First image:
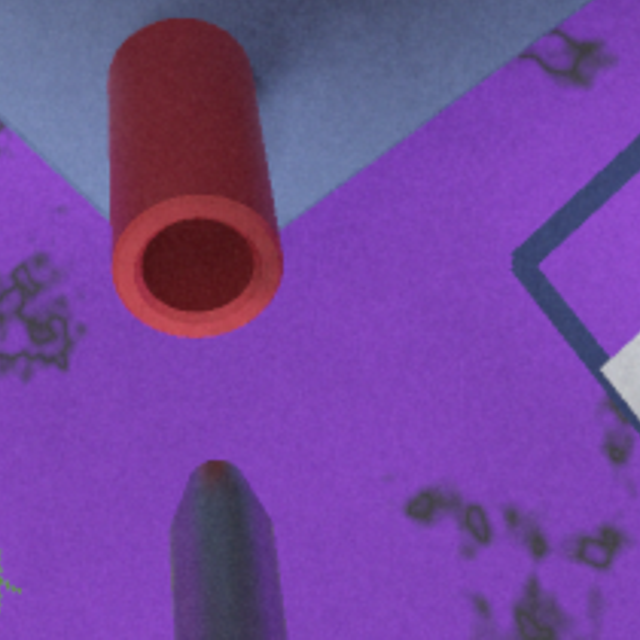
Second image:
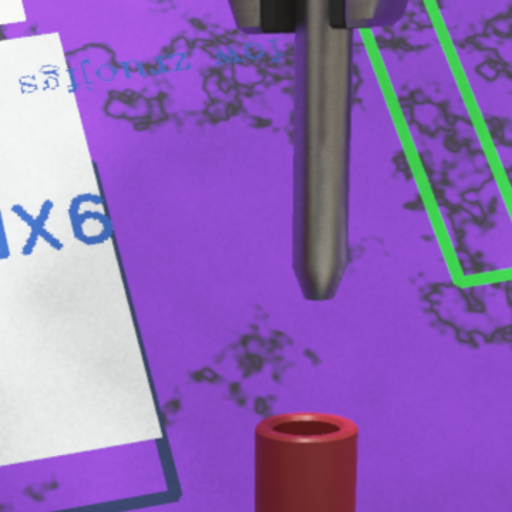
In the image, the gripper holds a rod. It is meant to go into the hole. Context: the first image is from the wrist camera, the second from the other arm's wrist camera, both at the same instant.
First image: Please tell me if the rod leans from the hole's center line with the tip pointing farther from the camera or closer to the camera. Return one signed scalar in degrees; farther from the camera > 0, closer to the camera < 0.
0
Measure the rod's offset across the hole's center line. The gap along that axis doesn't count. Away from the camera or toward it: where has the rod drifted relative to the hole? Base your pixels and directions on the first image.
Away from it
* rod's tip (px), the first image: (216, 481)
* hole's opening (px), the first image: (198, 271)
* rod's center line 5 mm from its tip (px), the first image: (222, 549)
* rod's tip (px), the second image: (318, 297)
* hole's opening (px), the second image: (306, 425)
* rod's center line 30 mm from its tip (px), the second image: (324, 36)
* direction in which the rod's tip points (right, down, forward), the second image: [0.05, 0.94, 0.33]
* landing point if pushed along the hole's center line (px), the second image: (316, 418)
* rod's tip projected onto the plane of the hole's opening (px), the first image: (199, 307)
